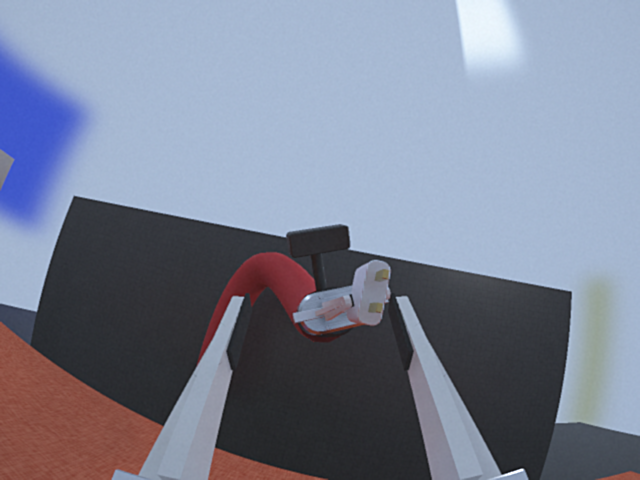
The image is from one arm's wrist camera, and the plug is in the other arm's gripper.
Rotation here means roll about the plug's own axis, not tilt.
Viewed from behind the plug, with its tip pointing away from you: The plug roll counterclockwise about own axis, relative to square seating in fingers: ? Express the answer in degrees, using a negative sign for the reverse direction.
24.6

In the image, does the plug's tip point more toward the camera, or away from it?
Toward

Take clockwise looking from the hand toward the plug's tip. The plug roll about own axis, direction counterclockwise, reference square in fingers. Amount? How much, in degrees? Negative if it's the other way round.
24.6

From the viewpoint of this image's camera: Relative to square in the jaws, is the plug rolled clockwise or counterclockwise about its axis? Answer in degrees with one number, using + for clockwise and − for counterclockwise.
24.6
